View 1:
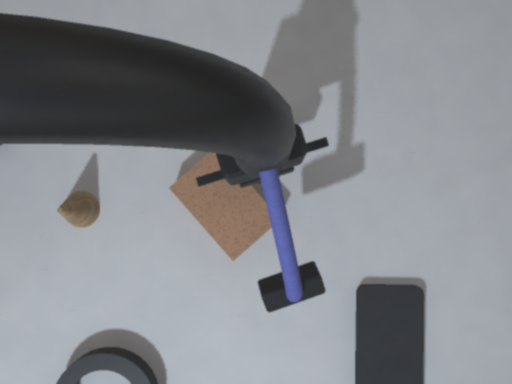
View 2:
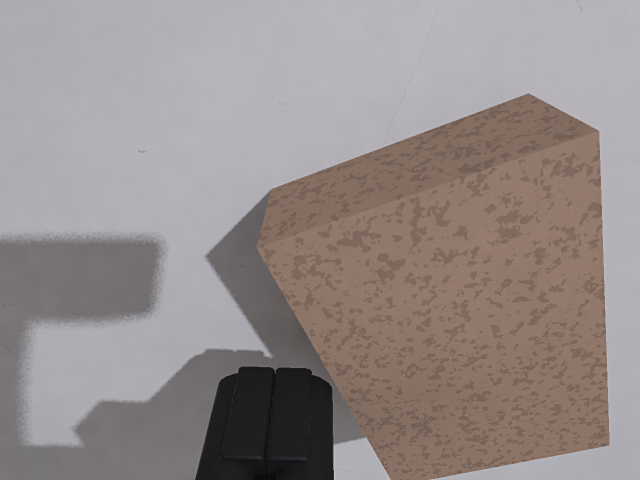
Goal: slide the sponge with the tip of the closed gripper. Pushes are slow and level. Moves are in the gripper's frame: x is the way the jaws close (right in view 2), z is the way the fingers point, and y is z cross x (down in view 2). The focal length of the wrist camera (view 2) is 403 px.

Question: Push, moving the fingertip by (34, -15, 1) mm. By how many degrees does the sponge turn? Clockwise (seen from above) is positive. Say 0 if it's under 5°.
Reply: 0

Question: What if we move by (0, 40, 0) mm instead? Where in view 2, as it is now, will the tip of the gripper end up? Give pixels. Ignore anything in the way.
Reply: (279, 458)
